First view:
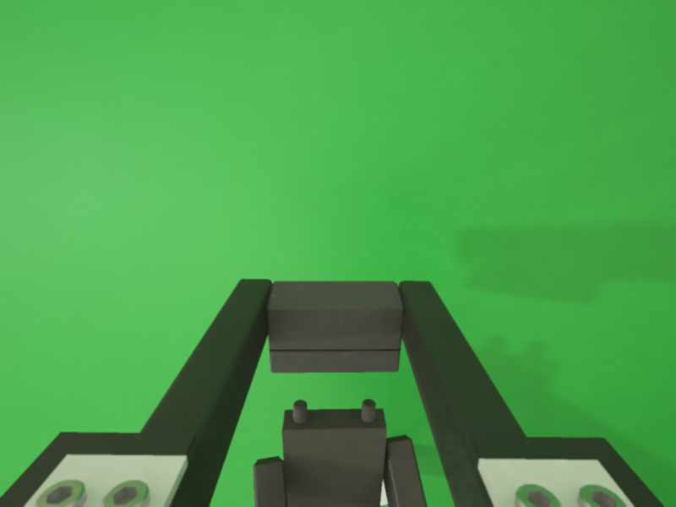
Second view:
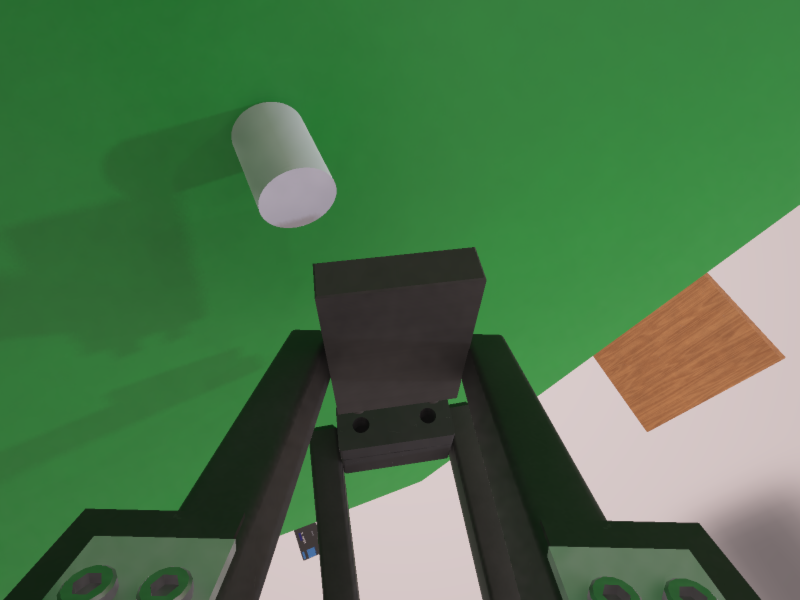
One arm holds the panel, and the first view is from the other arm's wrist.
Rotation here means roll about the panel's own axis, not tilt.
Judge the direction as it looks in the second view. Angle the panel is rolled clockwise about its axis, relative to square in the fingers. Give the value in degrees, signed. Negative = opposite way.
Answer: -10
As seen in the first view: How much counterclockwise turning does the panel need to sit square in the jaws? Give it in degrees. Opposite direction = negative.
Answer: 10
